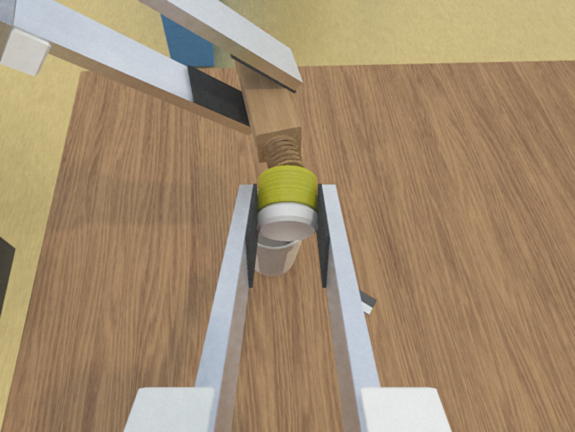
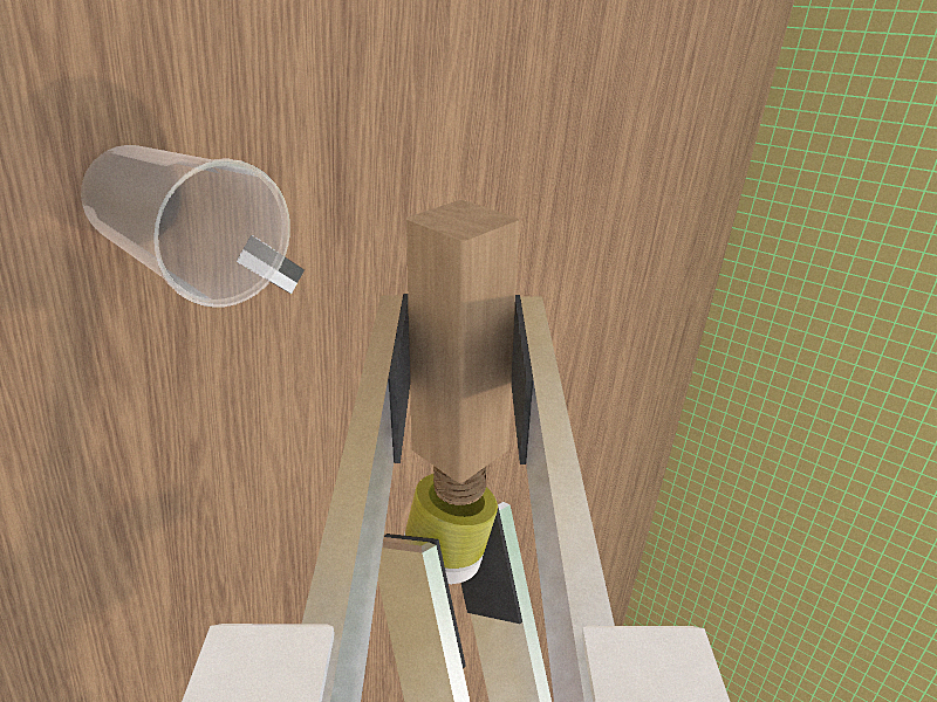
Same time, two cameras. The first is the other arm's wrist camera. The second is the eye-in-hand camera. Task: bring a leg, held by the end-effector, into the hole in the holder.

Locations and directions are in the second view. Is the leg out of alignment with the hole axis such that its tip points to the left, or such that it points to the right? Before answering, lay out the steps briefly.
Tip at (459, 487)
50 mm back along its center line: (461, 345)
If it were straight, that would be at (501, 338)
The difference has a component of 36.4 px to the left
At about 3.81 px/mm, that's 36.4 / 3.81 = 9.6 mm
Its rear end leans asin(9.6 / 50) = 11° that way, so its tip points to the right
Answer: Right

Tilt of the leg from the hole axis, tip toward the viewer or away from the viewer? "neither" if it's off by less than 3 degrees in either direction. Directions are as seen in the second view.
Away

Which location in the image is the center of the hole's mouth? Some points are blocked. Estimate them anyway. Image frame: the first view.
(287, 180)

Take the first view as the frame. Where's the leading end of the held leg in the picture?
(287, 172)

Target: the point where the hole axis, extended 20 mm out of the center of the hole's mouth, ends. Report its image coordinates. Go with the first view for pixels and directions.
(287, 141)

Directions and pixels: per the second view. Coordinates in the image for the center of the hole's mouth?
(456, 497)

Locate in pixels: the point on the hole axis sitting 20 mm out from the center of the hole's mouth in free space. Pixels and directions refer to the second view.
(472, 442)

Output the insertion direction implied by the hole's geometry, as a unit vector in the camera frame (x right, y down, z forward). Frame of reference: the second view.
[-0.23, 0.88, 0.41]

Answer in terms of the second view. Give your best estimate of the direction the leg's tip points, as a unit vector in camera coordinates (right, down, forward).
[-0.01, 0.84, 0.53]

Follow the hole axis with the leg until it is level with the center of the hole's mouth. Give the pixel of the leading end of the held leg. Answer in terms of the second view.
(456, 497)

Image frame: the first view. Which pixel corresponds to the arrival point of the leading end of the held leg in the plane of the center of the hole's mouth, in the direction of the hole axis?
(287, 180)
